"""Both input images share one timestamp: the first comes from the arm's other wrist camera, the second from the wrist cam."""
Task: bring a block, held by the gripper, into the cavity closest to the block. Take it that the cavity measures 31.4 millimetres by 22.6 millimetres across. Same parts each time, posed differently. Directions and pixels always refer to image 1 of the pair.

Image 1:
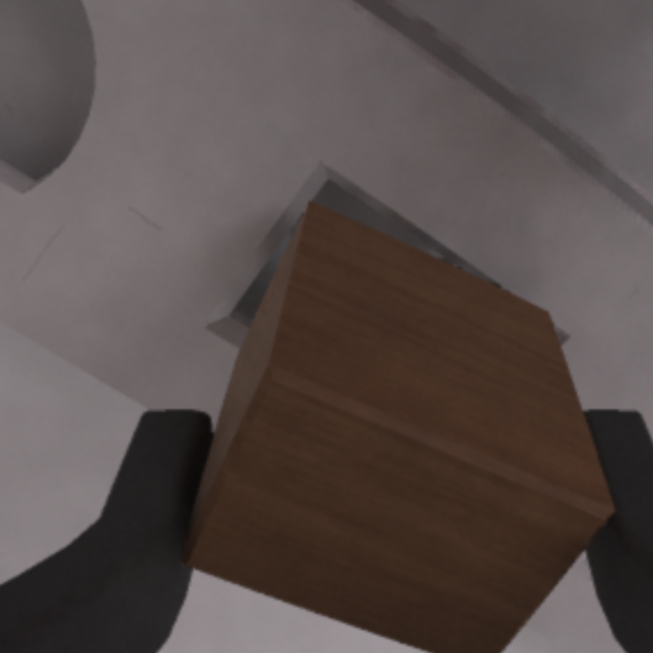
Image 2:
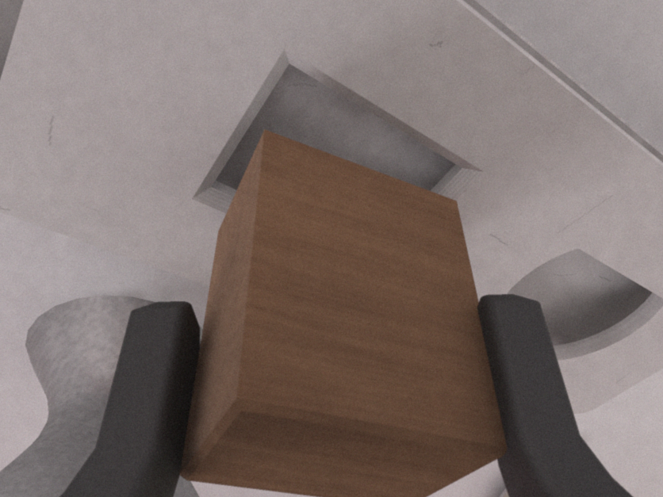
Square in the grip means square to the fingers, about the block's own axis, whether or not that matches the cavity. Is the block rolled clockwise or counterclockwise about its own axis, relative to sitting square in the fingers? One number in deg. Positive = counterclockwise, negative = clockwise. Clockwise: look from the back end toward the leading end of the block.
-26
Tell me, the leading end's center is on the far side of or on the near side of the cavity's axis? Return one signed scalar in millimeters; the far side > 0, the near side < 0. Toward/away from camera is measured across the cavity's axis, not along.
-3
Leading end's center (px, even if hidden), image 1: [391, 328]
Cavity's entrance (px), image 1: [383, 329]
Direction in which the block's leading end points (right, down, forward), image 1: [0.00, -0.59, 0.81]

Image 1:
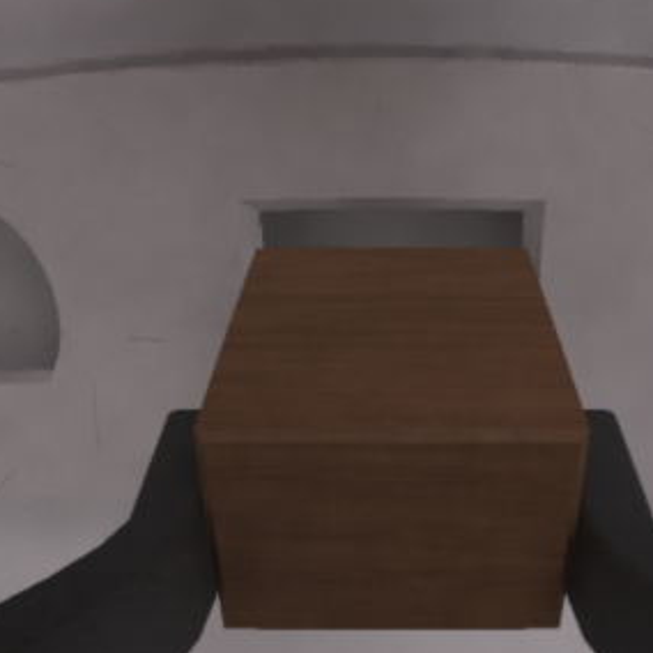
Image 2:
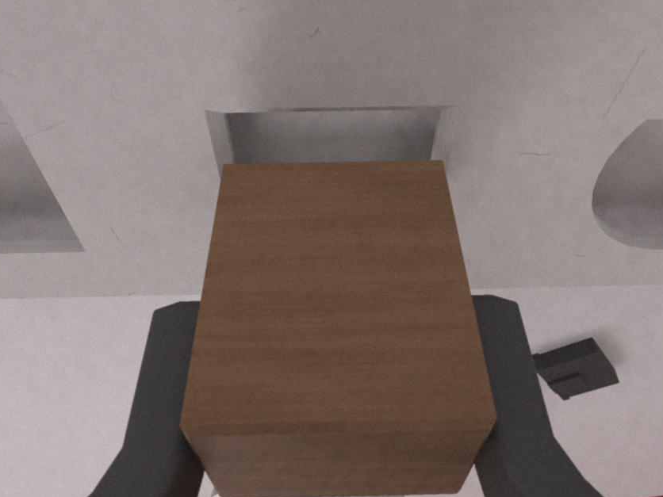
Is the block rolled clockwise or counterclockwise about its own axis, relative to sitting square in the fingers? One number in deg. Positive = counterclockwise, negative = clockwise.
0
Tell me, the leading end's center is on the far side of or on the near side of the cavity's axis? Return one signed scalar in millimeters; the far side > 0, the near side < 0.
0
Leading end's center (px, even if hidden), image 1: [391, 328]
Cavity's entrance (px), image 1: [391, 302]
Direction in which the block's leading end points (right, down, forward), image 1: [0.00, -0.59, 0.81]

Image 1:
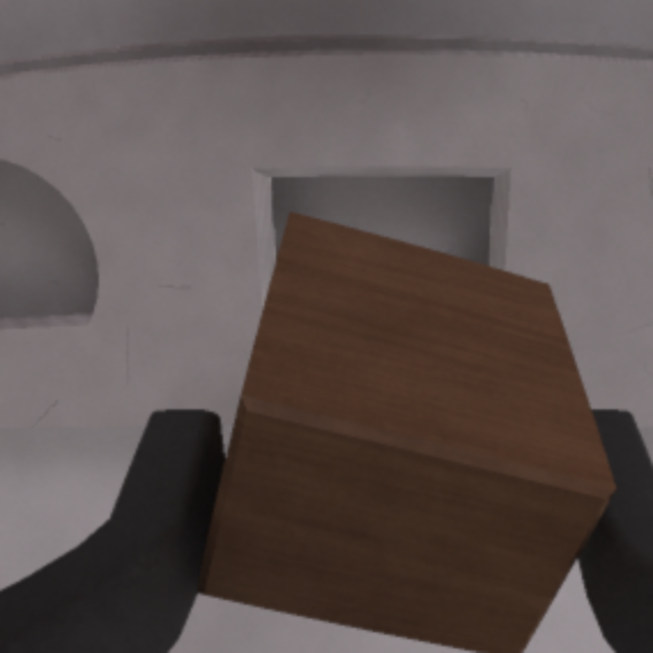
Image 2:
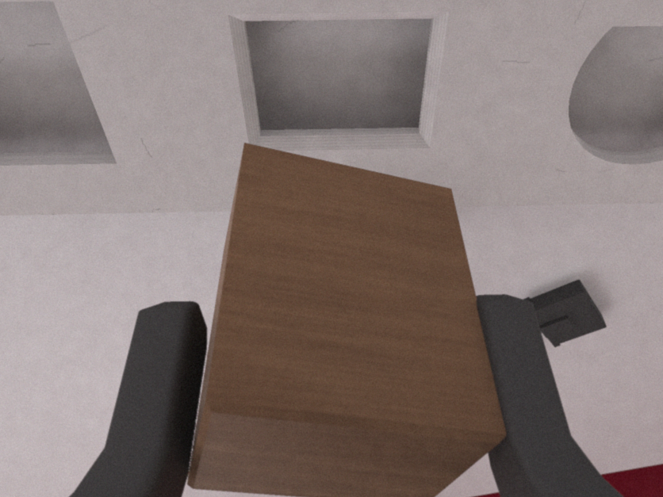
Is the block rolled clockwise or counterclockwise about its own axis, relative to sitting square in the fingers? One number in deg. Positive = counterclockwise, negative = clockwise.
-17
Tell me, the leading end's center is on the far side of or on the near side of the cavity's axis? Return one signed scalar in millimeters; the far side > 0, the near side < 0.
-4
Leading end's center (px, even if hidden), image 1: [394, 324]
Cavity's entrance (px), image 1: [381, 254]
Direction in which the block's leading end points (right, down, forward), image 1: [0.00, -0.61, 0.79]

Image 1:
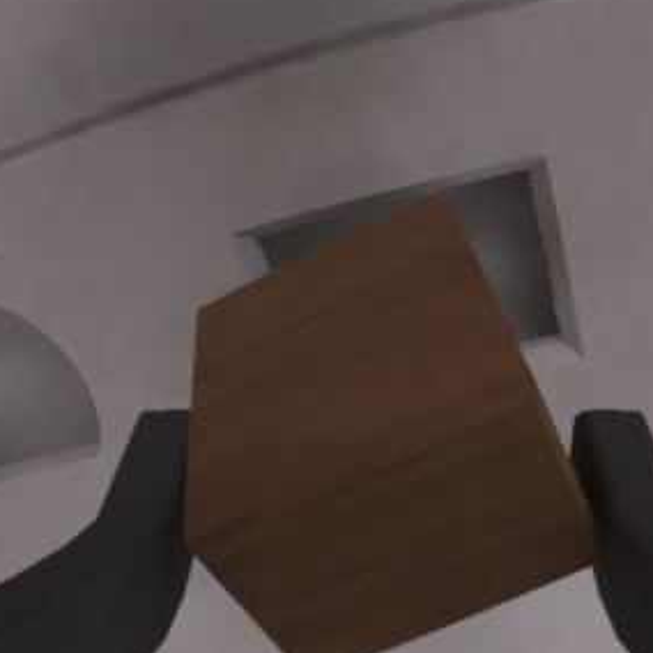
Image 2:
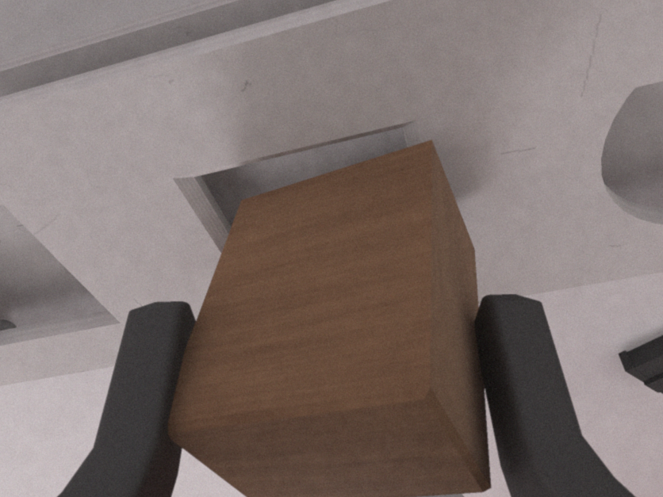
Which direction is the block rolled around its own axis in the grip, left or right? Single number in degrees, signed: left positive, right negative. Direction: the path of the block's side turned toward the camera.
25
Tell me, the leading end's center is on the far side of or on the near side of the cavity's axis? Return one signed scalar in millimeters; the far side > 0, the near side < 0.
1
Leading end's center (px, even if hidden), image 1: [357, 318]
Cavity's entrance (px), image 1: [414, 297]
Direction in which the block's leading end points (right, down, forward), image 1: [-0.14, -0.64, 0.75]

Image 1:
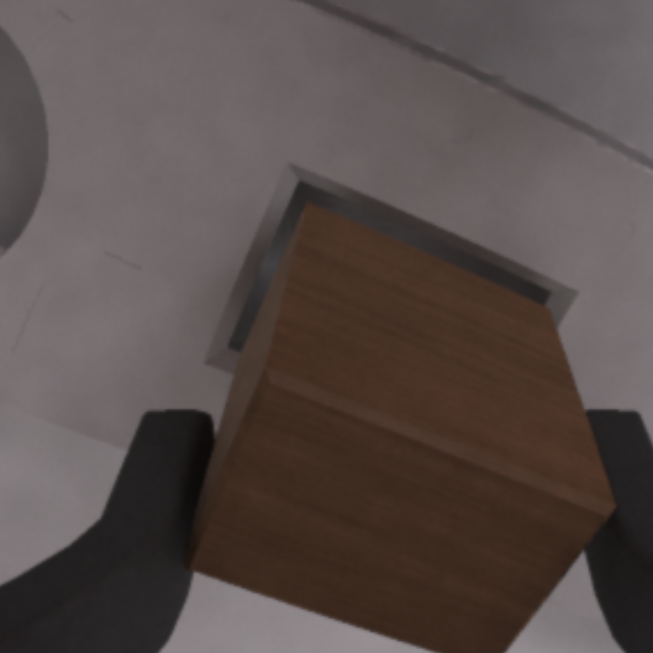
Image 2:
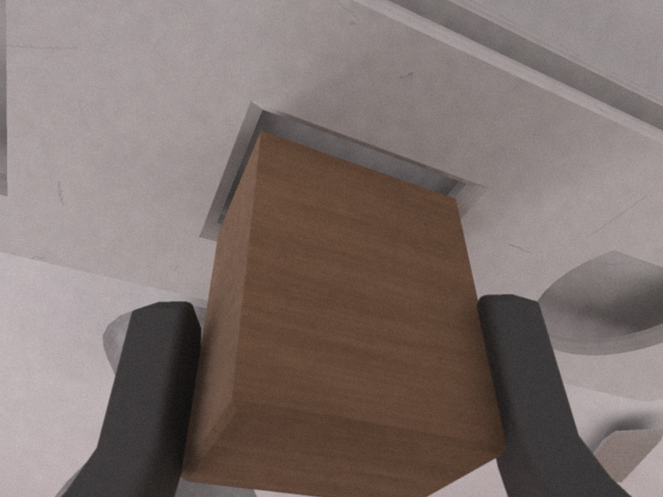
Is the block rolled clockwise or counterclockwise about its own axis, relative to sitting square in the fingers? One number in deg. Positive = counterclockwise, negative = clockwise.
-25
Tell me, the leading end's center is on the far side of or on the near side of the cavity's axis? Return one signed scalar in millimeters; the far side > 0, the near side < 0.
0
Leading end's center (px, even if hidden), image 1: [392, 328]
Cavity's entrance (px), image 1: [387, 326]
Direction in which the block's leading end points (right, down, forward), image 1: [0.00, -0.59, 0.81]
